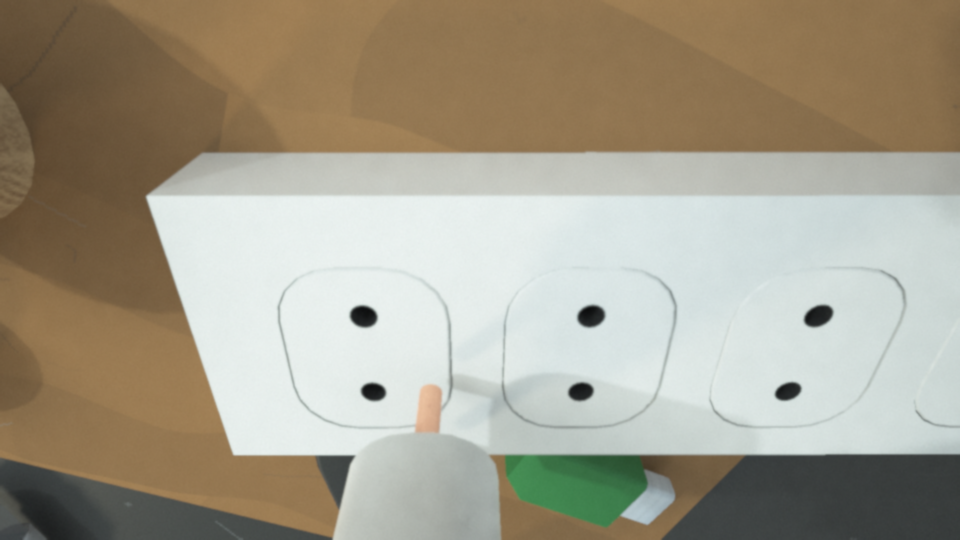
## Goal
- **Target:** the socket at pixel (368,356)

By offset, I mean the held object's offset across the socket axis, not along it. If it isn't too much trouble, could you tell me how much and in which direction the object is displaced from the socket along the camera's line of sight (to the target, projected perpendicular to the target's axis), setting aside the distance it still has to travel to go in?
12 mm away from the camera
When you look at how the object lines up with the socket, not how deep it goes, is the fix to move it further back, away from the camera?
No
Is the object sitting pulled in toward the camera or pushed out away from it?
Pushed out away from the camera, 12 mm.
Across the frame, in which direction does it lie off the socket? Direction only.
right
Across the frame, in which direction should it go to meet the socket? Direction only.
left
